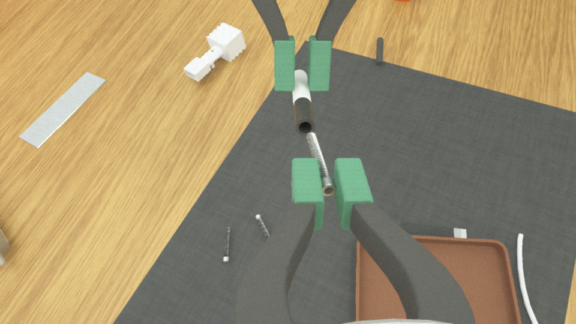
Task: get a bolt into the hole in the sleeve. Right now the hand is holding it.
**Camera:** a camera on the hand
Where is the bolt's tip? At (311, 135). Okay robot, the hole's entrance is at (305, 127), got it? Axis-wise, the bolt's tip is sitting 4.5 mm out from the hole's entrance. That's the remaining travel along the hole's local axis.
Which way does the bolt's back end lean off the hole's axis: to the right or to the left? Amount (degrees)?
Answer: Right, 6 degrees
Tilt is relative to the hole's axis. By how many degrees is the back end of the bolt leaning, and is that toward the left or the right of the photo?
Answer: 6°, toward the right.
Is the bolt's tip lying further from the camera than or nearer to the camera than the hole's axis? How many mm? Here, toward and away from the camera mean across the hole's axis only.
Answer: Further, 2 mm
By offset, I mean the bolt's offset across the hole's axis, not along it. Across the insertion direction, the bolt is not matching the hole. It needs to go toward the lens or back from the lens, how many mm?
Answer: Toward the lens, 2 mm.
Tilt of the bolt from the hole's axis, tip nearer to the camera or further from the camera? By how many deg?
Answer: Nearer, 7 degrees
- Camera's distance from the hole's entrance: 16.2 cm
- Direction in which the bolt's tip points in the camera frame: [-0.15, -0.65, 0.74]
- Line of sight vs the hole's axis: 30 degrees
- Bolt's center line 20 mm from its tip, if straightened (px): (315, 164)
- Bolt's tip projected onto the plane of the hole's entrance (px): (310, 130)
